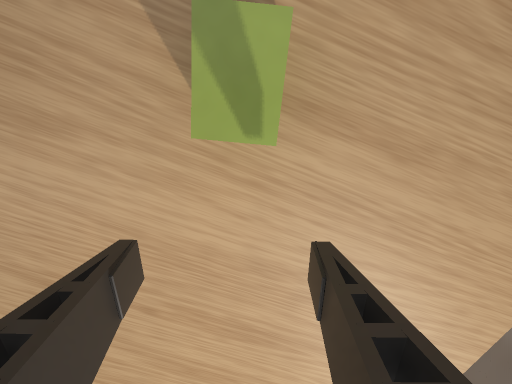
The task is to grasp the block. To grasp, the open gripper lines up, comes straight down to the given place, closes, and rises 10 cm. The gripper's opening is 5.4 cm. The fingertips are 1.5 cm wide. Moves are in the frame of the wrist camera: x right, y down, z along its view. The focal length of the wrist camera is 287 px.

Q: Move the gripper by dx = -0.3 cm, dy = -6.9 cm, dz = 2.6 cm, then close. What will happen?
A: It's held firmly, and lifts cleanly.

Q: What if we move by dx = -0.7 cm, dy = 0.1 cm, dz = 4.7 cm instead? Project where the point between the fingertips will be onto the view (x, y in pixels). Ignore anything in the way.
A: (222, 239)

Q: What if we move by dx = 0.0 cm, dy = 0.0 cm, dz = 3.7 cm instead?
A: (234, 240)

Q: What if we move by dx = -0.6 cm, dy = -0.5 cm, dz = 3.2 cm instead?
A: (218, 230)

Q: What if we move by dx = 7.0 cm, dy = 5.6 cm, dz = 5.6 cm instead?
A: (372, 342)
